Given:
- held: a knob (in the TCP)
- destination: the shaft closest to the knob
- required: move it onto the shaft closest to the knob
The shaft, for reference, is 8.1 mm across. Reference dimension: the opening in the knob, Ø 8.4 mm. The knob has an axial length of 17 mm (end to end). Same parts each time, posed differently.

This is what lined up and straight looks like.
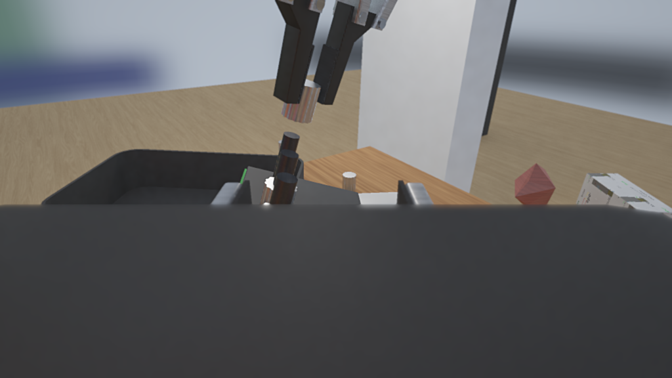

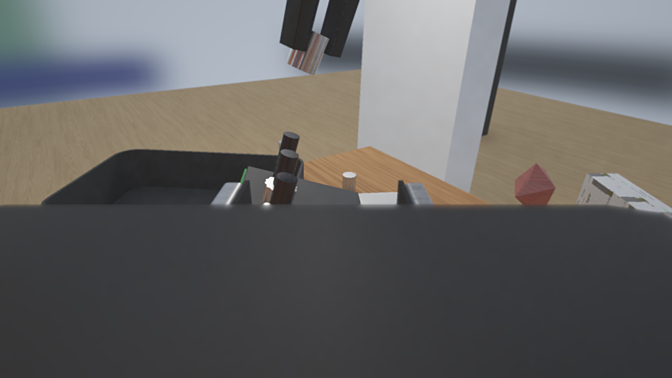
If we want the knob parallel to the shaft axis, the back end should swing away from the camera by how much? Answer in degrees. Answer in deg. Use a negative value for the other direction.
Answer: -5.2

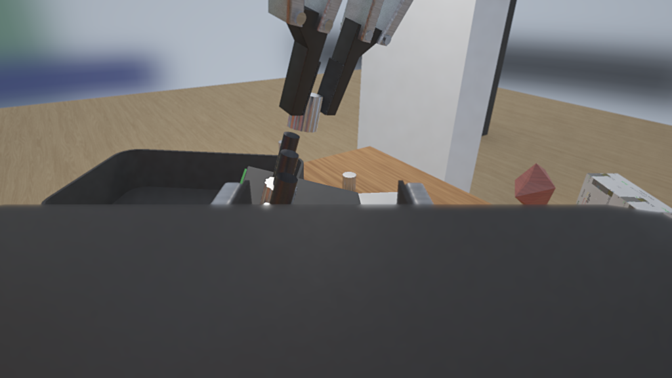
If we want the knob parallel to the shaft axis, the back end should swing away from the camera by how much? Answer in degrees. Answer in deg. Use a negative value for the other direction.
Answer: -5.9

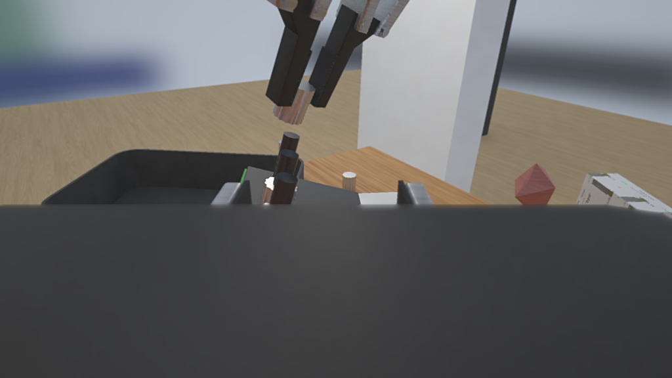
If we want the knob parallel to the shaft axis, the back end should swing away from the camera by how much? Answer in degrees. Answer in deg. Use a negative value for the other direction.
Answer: 6.0
